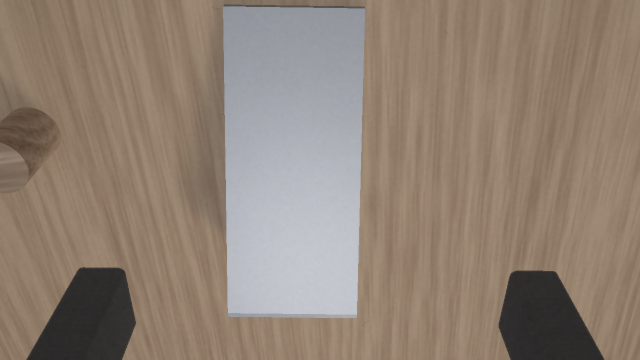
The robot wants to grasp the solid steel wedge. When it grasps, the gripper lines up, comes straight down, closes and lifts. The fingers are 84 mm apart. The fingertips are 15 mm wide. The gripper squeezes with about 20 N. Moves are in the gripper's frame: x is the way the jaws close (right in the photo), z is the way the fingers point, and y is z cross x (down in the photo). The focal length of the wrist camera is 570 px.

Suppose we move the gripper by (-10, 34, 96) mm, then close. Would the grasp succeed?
Yes

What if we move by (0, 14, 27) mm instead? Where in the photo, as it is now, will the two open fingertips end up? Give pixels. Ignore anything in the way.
(167, 270) and (468, 272)

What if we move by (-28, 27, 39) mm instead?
(89, 277) and (361, 279)

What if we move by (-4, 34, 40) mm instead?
(173, 291) and (438, 293)

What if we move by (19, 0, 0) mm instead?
(214, 297) and (585, 300)

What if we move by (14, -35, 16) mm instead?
(190, 127) and (574, 130)
